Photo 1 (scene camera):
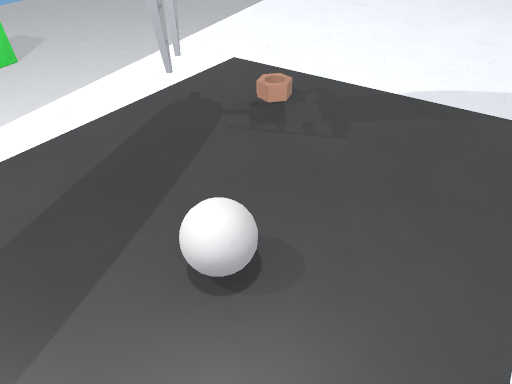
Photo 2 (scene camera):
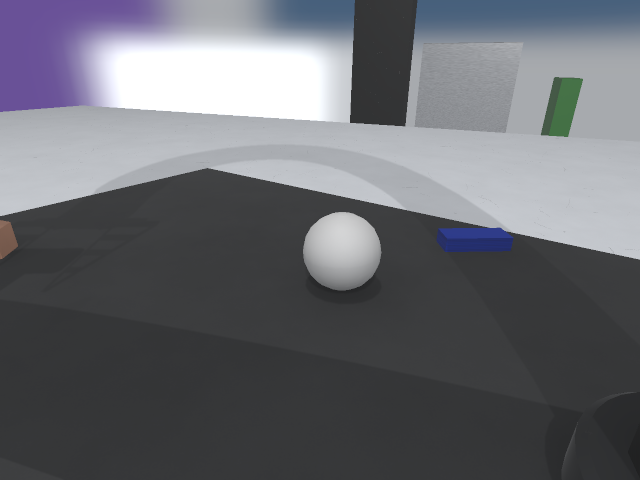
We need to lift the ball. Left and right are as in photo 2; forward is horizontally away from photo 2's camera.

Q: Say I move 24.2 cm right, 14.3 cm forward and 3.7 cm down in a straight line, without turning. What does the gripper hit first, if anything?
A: Nothing
